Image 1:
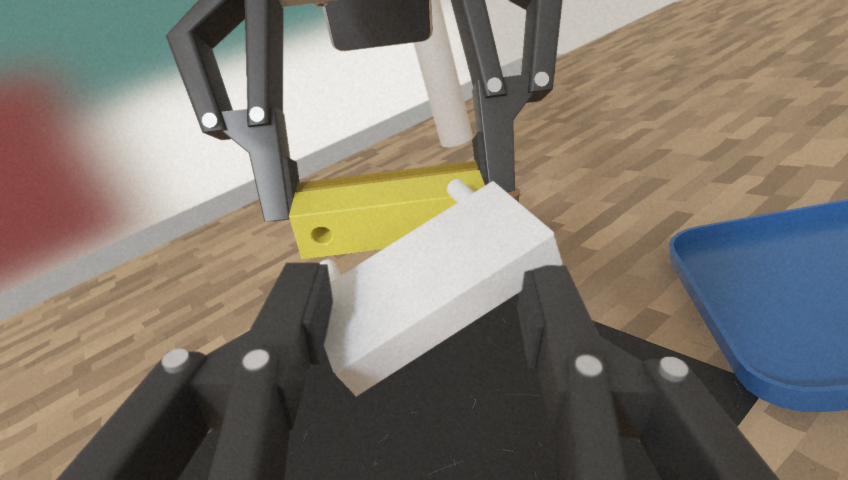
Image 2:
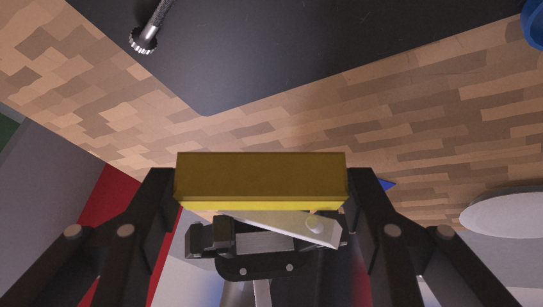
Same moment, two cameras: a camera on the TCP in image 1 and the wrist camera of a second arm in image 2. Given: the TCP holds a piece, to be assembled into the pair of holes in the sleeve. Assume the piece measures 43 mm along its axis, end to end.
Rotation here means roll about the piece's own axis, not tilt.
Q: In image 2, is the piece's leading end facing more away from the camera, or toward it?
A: Toward

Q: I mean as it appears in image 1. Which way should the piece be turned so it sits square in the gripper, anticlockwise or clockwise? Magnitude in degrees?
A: Clockwise, 23°

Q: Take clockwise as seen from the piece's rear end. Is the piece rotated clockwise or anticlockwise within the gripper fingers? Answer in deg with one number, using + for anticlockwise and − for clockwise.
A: +23

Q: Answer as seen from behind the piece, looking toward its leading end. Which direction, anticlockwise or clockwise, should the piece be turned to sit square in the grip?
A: Clockwise
